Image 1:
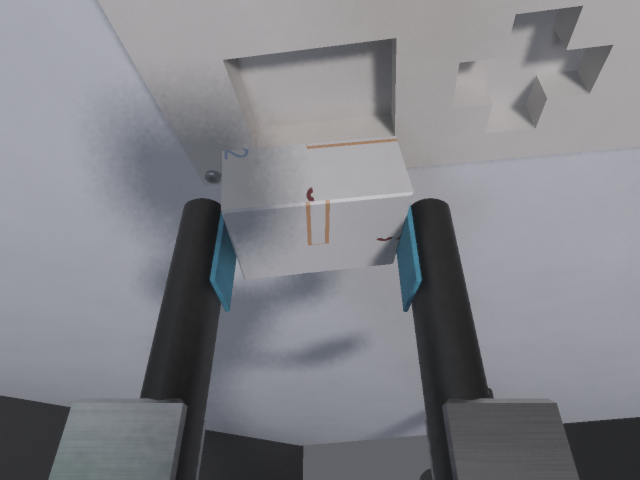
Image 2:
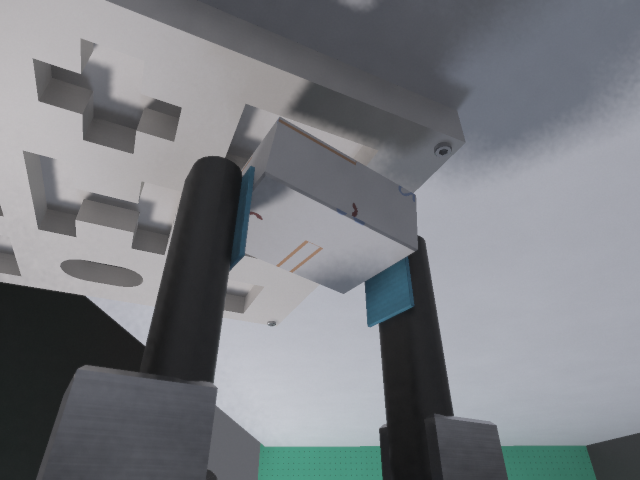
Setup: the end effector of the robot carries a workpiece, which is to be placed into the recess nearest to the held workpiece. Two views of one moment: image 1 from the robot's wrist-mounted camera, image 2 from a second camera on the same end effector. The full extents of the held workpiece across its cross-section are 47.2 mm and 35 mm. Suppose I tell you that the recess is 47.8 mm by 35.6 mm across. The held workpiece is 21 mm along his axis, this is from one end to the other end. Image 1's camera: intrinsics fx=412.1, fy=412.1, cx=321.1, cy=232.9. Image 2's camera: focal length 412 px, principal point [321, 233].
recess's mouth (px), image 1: [316, 102]
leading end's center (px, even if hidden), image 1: [311, 184]
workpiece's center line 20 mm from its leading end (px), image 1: [319, 238]
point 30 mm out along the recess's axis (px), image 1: [316, 176]
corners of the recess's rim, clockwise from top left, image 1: [222, 59], [396, 37], [394, 137], [256, 151]
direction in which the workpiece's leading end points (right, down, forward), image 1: [-0.12, -0.82, 0.56]
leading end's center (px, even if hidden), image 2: [320, 190]
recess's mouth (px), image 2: [296, 162]
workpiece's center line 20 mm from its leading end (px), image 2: [312, 242]
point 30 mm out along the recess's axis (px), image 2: [292, 231]
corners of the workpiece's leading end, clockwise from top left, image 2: [281, 117], [413, 193], [348, 242], [231, 186]
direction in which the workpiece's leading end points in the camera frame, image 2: [0.11, -0.80, 0.59]
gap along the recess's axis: 21 mm
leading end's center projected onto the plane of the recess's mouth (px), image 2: [320, 141]
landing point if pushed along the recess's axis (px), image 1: [312, 135]

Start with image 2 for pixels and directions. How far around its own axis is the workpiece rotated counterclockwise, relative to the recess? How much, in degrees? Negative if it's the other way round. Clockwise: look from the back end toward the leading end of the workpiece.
-8

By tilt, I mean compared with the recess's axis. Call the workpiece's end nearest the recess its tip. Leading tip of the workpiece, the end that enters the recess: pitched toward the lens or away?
Away

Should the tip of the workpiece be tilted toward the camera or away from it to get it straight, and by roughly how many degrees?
Toward the camera, 3°

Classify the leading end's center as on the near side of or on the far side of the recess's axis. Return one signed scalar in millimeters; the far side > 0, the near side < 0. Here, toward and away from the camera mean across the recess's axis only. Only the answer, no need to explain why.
-11

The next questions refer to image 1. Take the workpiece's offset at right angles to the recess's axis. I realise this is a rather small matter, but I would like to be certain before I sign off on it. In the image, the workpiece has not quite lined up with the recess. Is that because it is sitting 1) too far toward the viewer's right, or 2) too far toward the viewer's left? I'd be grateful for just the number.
2

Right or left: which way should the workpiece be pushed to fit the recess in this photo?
It should be pushed to the right.
